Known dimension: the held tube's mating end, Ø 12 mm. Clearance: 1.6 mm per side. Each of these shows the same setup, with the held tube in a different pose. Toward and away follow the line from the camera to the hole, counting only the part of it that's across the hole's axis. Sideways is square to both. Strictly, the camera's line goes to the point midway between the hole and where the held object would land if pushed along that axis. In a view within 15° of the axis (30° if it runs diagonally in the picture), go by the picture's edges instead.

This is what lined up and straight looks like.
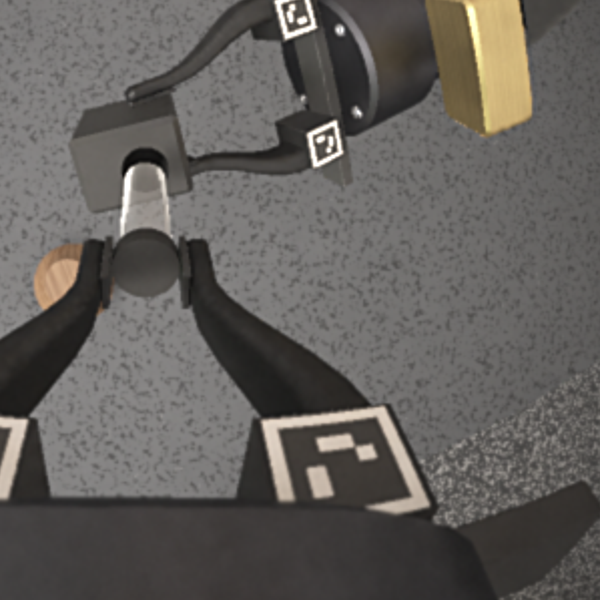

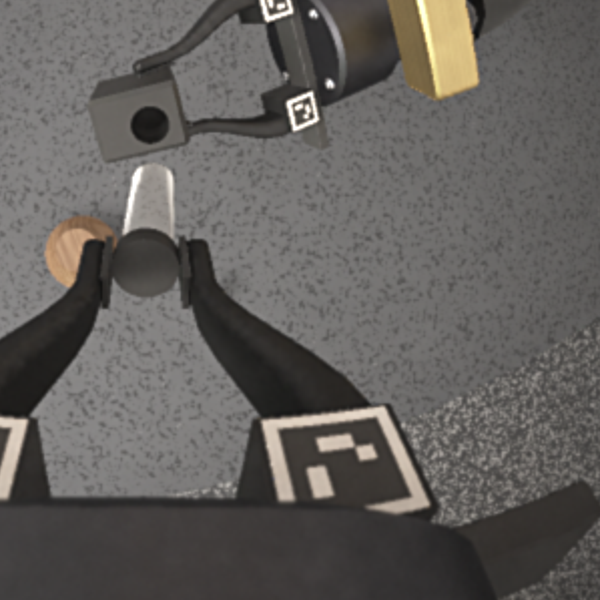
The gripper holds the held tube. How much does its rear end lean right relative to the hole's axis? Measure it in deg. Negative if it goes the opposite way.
-3

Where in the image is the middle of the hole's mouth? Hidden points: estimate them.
[150, 125]

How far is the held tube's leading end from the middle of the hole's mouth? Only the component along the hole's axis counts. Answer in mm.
Unclear at this size: about 43 to 64 mm. A closer look would settle it.

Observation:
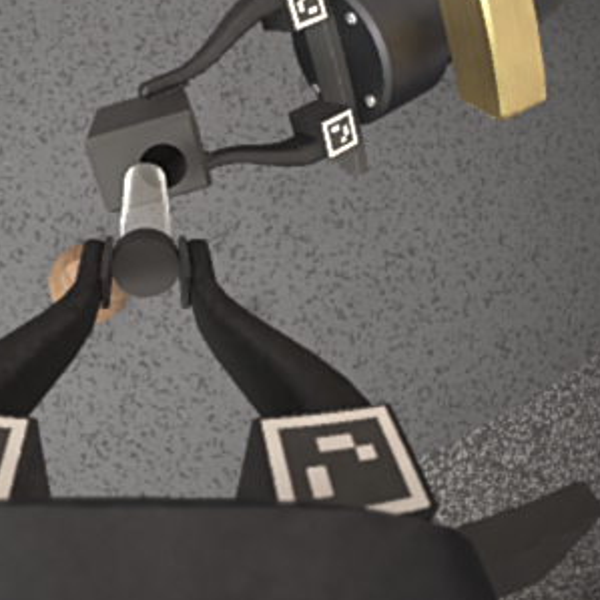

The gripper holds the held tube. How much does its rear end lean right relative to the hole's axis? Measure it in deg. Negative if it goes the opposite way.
0

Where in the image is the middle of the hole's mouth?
[162, 166]

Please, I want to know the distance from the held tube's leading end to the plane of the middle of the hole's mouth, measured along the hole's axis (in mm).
8

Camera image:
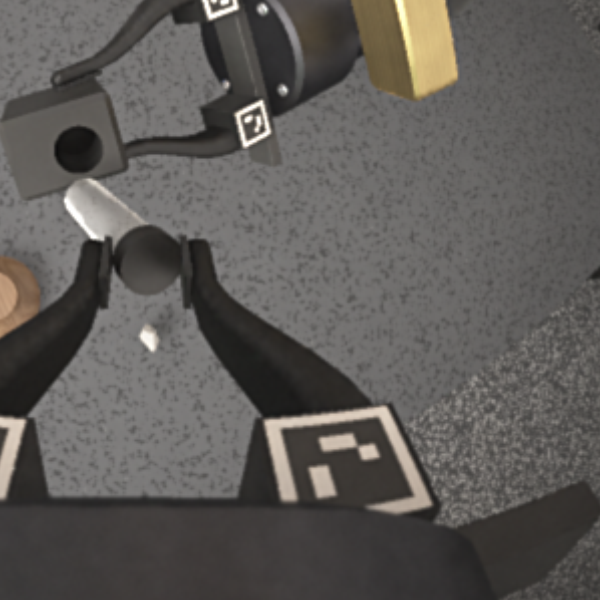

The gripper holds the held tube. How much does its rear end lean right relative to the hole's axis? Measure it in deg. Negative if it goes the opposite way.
12

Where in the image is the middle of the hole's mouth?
[78, 150]

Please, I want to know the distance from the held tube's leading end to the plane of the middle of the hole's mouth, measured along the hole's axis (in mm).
8

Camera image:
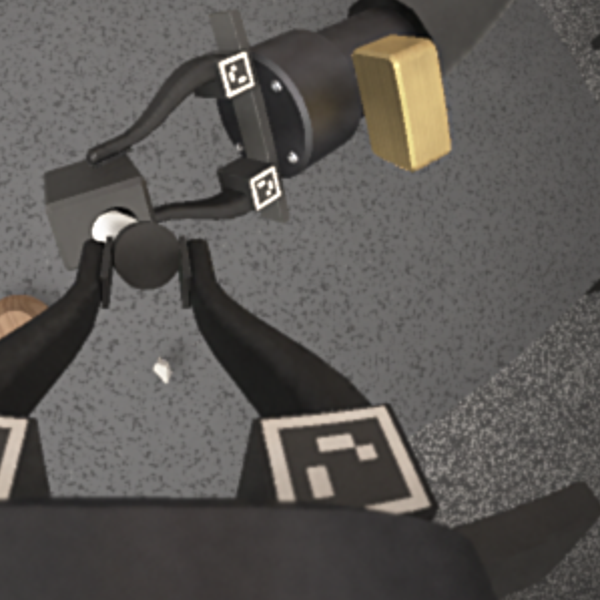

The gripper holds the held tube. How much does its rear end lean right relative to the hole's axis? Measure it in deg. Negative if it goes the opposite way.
6

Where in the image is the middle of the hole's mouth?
[117, 227]

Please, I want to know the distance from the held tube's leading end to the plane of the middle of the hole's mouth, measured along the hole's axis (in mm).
20

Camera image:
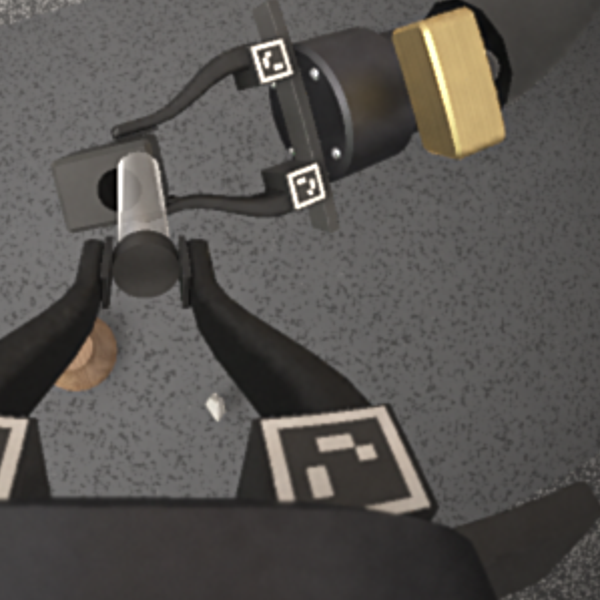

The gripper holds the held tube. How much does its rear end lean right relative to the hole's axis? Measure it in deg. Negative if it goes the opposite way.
7

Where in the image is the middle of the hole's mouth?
[119, 190]

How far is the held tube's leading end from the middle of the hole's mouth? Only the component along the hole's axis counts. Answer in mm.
Unclear from nearly end-on: about 15 to 34 mm. A look from the side would settle it.

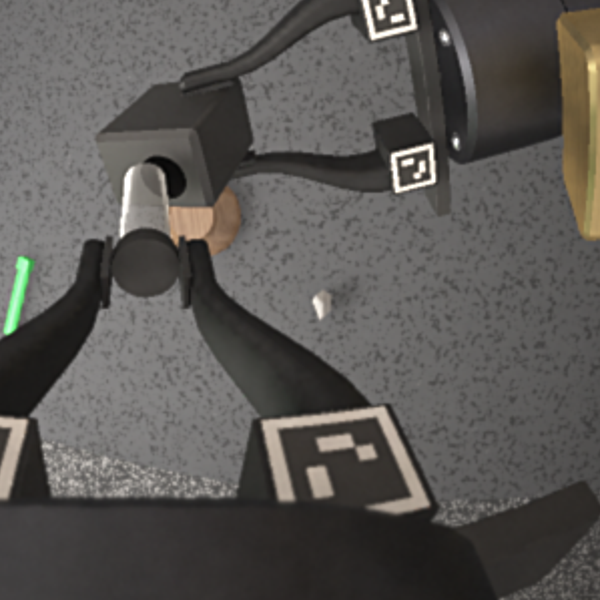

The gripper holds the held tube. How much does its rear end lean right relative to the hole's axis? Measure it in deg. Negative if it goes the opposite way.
14

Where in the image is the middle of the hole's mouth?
[163, 177]

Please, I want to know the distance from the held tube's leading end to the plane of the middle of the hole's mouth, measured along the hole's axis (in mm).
3

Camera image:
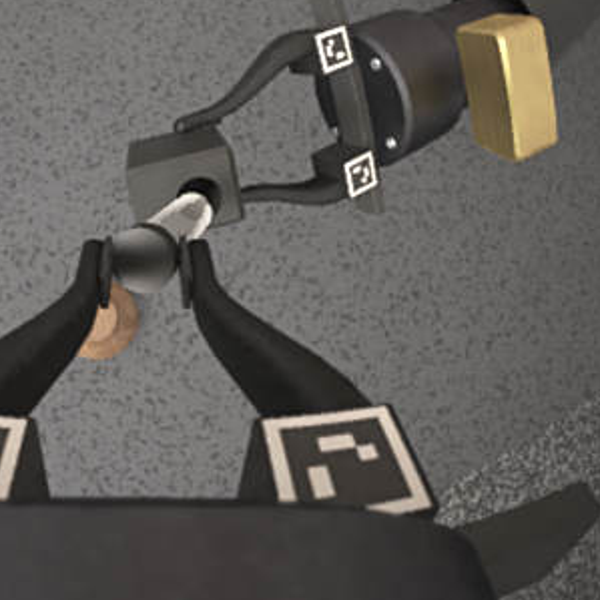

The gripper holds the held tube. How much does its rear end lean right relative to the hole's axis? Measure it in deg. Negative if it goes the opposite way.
-14

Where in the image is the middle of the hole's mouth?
[199, 199]

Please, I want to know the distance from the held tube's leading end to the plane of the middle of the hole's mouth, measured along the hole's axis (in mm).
12
